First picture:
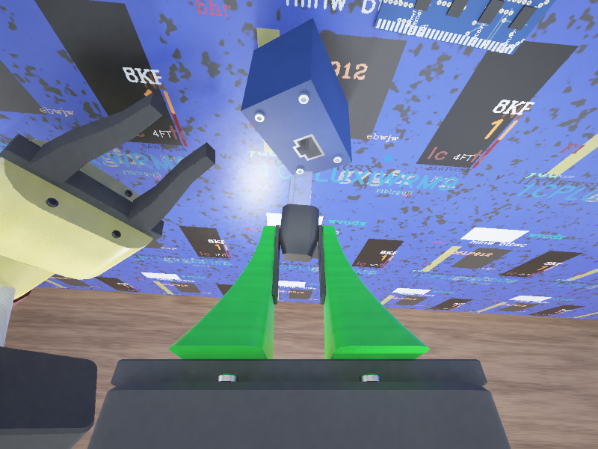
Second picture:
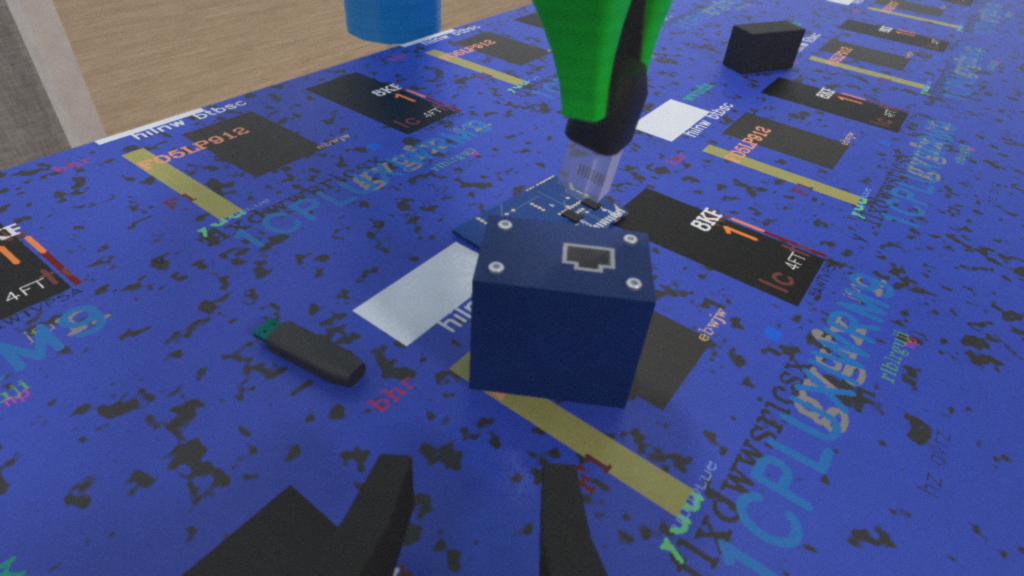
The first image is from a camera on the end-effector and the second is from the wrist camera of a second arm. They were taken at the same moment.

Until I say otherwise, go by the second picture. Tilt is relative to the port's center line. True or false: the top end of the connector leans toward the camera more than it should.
True
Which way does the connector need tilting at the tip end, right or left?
Right
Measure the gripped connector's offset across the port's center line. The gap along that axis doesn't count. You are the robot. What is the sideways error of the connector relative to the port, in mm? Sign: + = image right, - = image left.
-4.5 mm
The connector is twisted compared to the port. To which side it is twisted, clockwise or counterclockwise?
Clockwise
